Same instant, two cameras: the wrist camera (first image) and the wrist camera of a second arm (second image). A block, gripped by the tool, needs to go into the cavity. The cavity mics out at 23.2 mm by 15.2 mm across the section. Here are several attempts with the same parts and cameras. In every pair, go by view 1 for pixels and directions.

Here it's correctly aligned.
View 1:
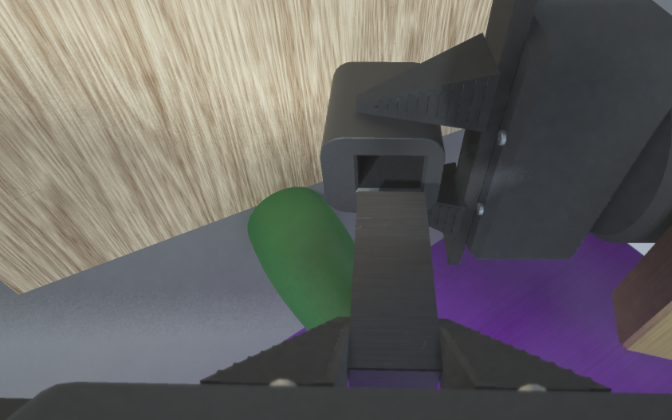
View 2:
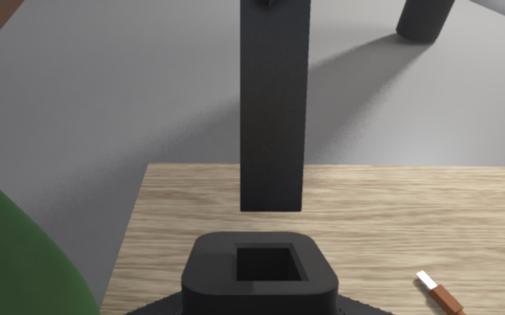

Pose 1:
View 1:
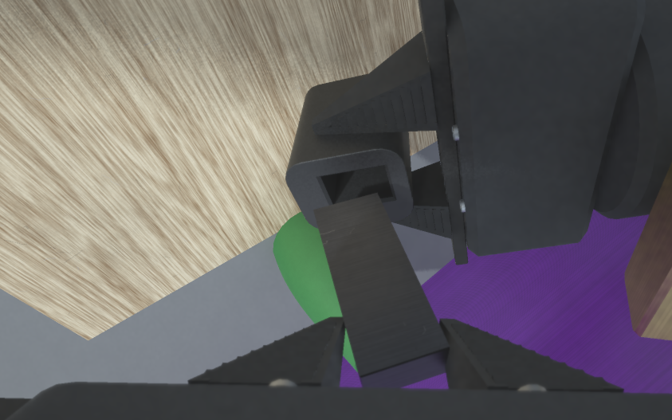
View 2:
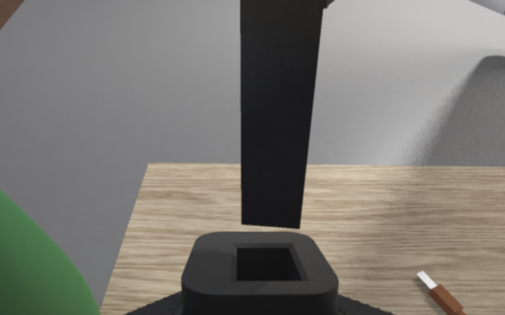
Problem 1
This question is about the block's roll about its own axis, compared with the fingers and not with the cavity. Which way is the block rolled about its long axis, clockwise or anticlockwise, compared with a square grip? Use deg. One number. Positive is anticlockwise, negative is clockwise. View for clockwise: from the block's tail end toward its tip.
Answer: 6

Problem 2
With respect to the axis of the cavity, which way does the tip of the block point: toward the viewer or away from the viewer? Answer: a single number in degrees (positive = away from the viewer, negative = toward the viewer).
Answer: 6

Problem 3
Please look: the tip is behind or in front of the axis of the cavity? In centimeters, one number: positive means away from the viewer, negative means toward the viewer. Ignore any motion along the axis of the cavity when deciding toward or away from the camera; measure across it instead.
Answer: -0.10

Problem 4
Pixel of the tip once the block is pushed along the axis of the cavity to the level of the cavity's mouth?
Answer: (350, 186)

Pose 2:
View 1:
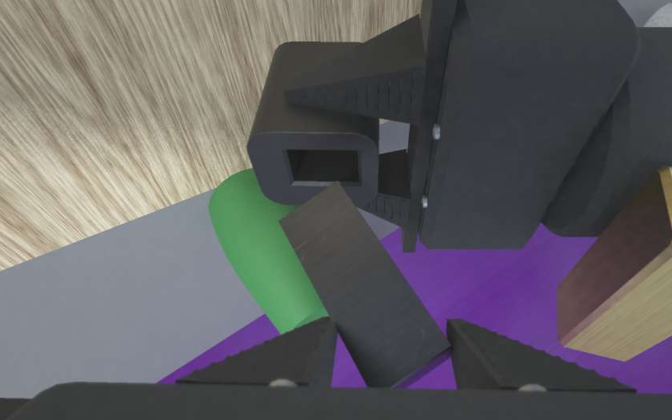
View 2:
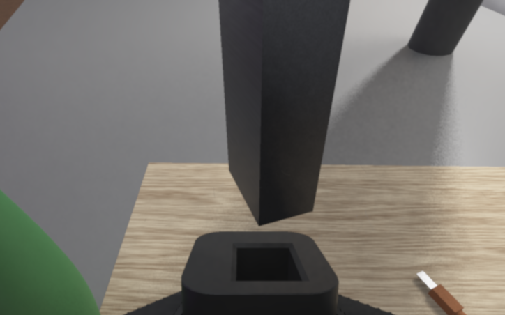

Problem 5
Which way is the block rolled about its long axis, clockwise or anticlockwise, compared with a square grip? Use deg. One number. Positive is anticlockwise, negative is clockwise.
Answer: 18

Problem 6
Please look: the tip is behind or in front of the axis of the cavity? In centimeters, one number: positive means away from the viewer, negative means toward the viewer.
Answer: -0.01

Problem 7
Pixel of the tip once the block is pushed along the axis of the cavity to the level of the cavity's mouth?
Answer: (321, 168)

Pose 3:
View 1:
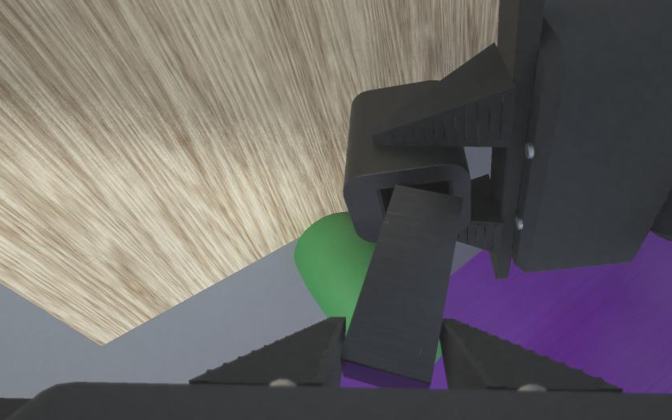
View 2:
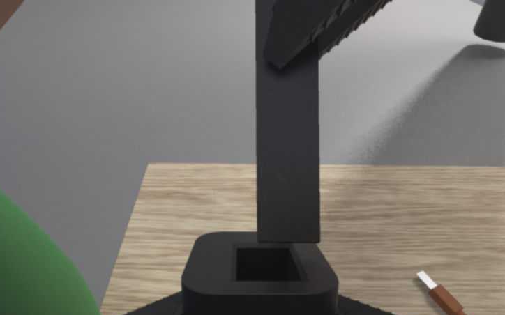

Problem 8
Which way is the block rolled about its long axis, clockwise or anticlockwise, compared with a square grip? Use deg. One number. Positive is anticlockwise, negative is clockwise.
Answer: 0

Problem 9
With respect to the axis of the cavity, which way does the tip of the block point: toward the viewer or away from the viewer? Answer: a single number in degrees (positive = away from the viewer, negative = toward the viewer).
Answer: -1

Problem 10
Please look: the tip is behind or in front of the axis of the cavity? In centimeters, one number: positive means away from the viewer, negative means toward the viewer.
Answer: -0.57

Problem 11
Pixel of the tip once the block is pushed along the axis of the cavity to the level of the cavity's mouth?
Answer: (425, 190)
